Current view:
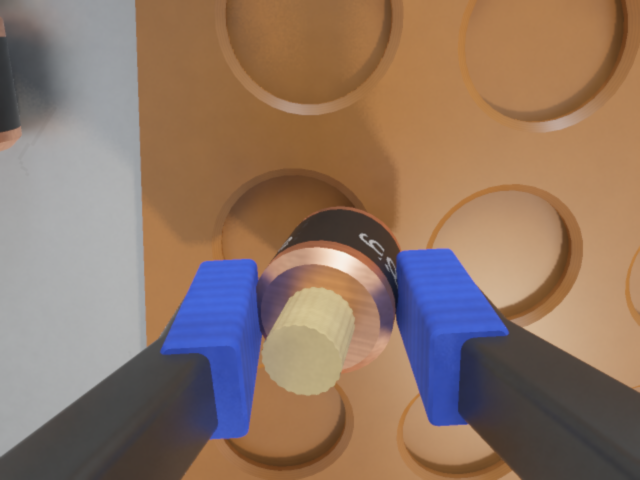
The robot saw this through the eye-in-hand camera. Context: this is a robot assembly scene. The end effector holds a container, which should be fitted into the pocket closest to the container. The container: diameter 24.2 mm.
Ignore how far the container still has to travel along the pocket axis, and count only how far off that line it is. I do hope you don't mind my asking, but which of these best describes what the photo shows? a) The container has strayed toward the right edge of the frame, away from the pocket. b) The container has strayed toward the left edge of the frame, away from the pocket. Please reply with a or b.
a

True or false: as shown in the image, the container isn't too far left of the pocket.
True

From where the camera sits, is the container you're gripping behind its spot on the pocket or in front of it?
Behind

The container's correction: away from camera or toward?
Toward the camera.

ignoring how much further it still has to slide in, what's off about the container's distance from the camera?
it's too far

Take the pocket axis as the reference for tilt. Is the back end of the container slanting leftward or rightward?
It slants leftward.

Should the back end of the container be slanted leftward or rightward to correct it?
It should be slanted rightward.

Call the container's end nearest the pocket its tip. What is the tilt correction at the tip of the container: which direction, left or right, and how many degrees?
Left, 14°
